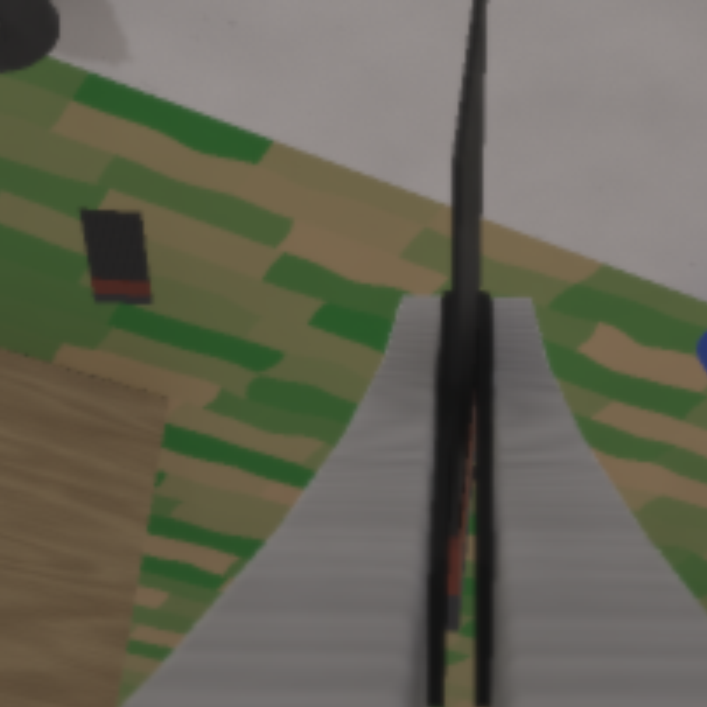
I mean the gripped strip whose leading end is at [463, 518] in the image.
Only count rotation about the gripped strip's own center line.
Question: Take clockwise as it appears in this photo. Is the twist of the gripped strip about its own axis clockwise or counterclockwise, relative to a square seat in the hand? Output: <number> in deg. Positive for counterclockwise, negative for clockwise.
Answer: -4

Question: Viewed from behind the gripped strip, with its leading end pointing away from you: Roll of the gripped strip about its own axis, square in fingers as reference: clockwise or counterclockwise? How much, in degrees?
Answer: Clockwise, 4°

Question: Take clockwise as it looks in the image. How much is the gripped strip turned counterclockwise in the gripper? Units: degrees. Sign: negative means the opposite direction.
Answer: -4
